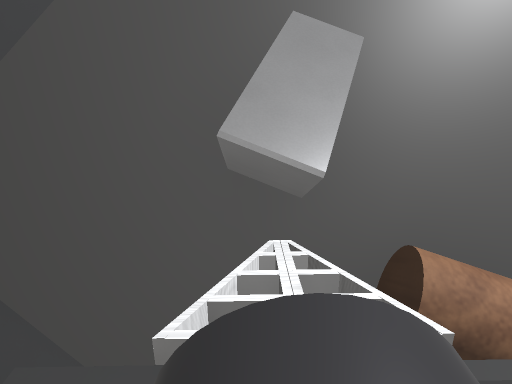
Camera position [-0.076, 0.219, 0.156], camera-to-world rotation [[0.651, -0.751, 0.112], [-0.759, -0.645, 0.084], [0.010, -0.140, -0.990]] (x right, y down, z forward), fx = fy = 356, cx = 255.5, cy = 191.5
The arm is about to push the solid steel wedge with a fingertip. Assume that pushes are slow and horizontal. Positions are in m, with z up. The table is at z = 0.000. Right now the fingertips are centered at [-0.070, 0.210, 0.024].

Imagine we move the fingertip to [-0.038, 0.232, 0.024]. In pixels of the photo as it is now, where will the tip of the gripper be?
[290, 144]

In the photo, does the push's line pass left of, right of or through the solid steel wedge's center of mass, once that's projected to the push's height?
Through it

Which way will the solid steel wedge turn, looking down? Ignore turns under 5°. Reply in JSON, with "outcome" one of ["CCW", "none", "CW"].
{"outcome": "none"}

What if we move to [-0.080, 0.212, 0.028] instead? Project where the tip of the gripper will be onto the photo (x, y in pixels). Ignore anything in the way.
[259, 263]

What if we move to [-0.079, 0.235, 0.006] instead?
[218, 222]

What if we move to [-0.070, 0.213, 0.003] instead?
[272, 242]
